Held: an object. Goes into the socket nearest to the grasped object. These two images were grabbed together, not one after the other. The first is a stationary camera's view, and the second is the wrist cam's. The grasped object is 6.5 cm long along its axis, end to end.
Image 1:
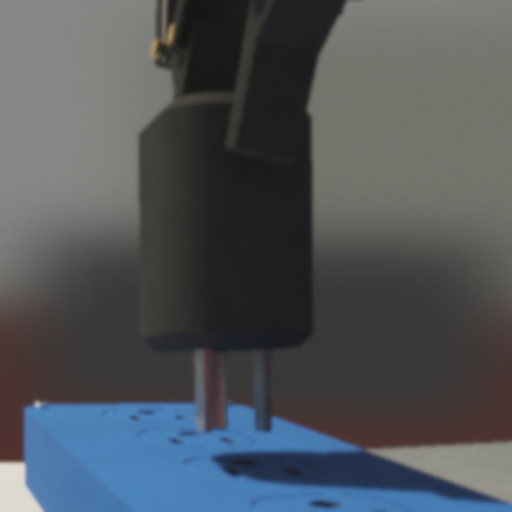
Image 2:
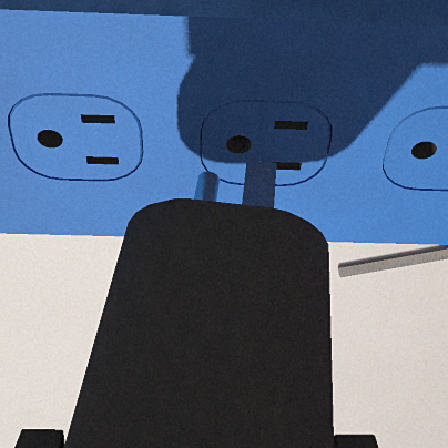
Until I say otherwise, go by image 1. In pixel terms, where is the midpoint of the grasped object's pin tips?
(225, 431)

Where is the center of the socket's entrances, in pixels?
(253, 467)

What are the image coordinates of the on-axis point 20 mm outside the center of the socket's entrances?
(257, 369)

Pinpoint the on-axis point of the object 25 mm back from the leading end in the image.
(224, 310)

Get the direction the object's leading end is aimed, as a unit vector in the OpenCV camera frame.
[0.01, 1.00, 0.05]

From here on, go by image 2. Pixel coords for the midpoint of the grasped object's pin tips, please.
(235, 180)

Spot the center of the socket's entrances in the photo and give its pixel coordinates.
(265, 145)

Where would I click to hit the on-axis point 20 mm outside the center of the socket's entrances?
(269, 218)

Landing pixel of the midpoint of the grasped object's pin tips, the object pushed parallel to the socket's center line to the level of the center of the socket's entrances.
(235, 157)

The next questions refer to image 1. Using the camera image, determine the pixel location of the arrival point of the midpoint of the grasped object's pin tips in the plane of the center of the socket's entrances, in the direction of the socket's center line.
(224, 462)

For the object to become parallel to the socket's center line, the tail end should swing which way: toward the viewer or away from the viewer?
Toward

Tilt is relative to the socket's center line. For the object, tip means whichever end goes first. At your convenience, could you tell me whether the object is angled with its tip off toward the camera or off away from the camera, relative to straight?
Toward

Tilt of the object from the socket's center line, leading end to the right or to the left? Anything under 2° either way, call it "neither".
Right

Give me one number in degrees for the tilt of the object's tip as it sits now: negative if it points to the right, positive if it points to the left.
-2.4°

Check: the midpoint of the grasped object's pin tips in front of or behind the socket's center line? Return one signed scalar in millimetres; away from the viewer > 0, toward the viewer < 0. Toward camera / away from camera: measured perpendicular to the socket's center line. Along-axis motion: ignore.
+4.6

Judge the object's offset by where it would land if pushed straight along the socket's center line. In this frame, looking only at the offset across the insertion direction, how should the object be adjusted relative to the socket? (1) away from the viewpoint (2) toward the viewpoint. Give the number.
2

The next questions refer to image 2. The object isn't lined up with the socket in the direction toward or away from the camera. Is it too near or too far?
Too far
